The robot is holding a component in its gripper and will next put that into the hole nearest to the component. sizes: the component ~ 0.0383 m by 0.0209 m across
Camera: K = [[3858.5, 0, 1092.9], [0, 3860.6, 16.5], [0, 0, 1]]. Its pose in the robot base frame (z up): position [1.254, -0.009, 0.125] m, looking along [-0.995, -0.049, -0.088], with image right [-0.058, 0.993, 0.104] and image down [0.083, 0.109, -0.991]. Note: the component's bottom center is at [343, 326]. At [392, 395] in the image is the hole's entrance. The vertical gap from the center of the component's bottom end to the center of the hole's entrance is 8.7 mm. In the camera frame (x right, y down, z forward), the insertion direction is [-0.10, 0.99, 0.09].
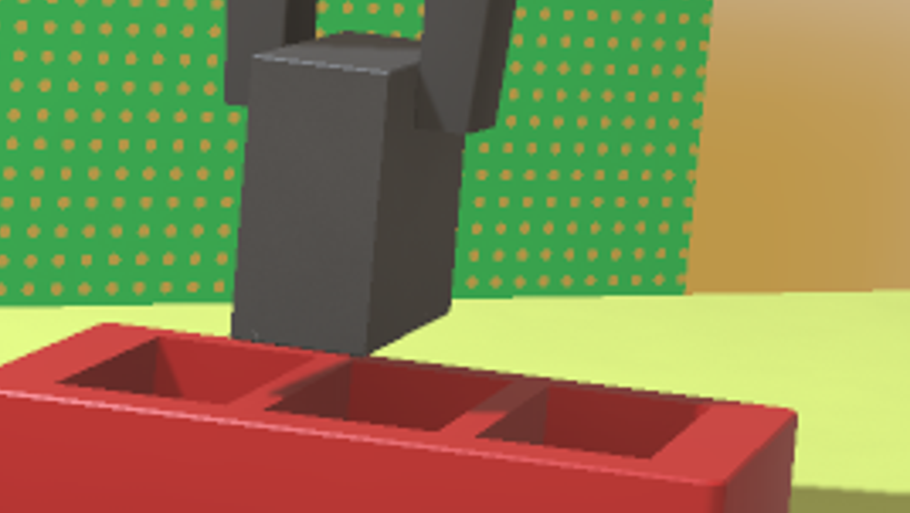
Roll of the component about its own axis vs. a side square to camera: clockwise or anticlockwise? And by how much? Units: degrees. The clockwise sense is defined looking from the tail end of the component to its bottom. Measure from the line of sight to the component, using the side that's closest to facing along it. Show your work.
Across its bottom, its midline runs from [277, 317] to [408, 335]
Square to the camera, that would run from [272, 322] to [412, 331]
So it's rolled about 19° clockwise
So: clockwise, 19°
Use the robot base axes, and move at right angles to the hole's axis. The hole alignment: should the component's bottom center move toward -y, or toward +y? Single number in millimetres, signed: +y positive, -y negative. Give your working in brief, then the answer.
Move to the right ≈ 8.3 mm, along [-0.23, 0.97, 0.00]
Move further from the camera ≈ -6.2 mm, along [-0.97, -0.23, 0.00]
y: 8.3 × 0.97 + -6.2 × -0.23 = 9.5 mm
So: +9.5
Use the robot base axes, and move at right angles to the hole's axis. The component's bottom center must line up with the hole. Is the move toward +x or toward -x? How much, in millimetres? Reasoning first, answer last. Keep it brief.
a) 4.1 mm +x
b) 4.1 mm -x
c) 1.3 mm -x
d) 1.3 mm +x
Move to the right ≈ 8.3 mm, along [-0.23, 0.97, 0.00]
Move further from the camera ≈ -6.2 mm, along [-0.97, -0.23, 0.00]
x: 8.3 × -0.23 + -6.2 × -0.97 = 4.1 mm
So: a
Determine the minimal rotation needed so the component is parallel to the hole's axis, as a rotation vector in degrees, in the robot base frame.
[0, -1, 0]
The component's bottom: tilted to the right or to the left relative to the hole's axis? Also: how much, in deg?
0°
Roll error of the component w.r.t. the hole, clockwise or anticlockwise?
clockwise
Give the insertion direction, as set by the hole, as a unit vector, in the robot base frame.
[0.00, 0.00, -1.00]
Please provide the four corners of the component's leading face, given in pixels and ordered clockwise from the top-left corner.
[229, 339], [322, 297], [450, 314], [364, 358]
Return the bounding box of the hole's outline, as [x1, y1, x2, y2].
[262, 360, 514, 432]
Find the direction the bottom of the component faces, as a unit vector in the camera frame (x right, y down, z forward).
[-0.10, 0.99, 0.11]
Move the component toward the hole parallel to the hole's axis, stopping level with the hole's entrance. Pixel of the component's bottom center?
[338, 383]
